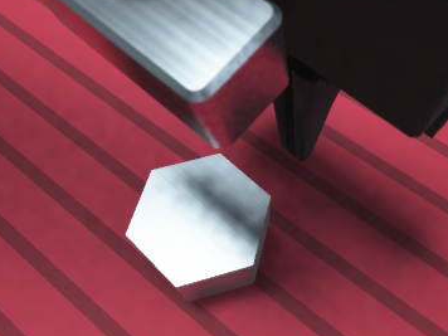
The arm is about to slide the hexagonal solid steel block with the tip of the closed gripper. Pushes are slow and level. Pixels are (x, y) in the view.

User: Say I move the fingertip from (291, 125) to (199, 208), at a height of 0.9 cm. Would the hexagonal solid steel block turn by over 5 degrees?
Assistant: Yes.
